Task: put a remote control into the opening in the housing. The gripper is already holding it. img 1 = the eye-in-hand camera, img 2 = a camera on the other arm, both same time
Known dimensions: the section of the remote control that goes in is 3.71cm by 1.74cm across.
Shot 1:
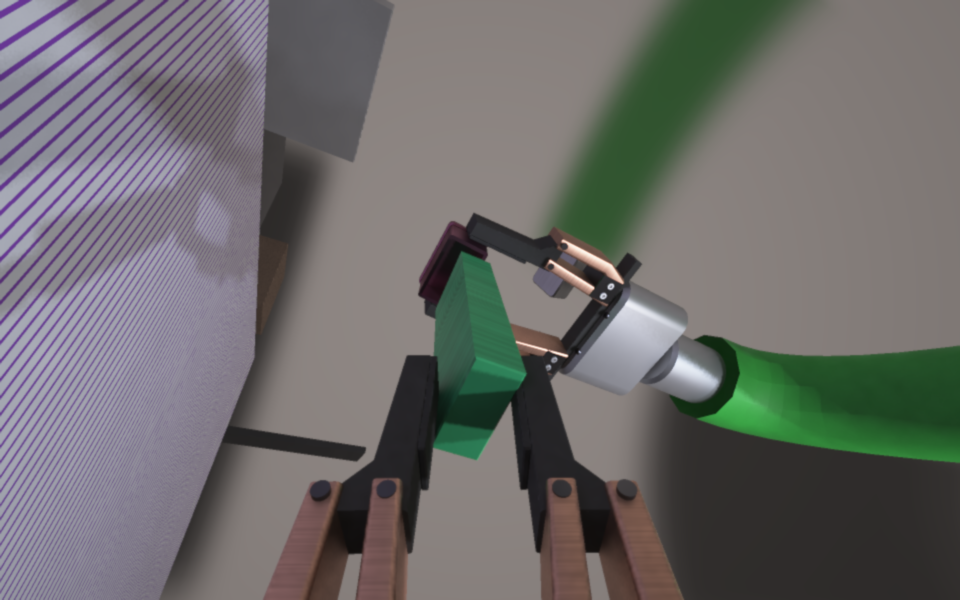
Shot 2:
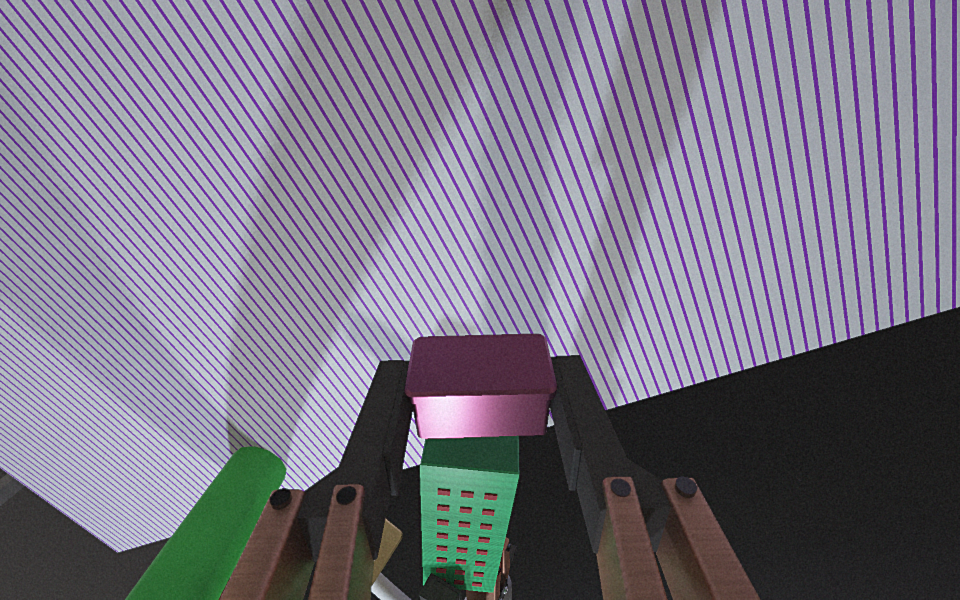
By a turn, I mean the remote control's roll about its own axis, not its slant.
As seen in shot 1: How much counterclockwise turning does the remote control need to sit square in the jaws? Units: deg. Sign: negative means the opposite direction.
24
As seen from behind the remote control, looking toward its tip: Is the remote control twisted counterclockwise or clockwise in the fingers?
clockwise
